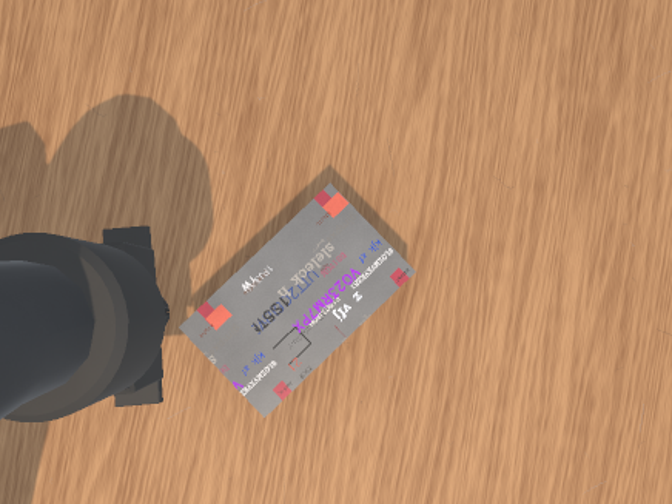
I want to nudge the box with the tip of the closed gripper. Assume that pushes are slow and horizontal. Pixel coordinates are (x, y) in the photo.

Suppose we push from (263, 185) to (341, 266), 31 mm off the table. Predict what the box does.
It slides, and turns clockwise by about 30° (seen from above).
